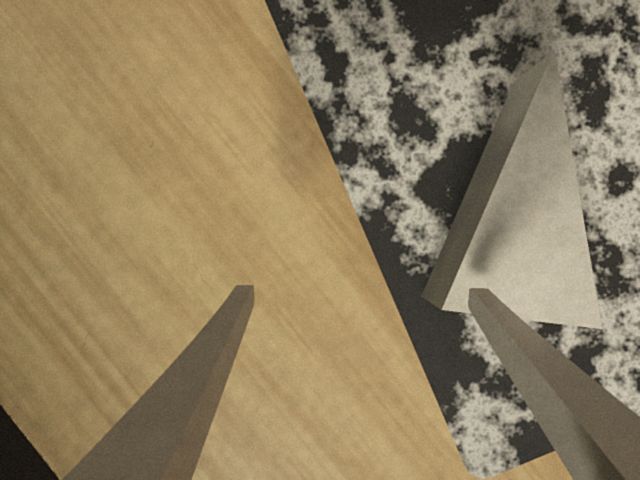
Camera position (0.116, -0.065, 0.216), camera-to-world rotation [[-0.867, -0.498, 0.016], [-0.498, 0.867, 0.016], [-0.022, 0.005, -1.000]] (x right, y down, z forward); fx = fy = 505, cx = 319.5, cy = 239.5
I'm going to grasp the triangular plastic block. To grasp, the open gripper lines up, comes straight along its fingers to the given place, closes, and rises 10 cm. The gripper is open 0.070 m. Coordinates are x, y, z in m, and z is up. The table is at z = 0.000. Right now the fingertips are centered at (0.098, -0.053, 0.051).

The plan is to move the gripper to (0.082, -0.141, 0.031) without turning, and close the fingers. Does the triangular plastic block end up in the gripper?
Yes
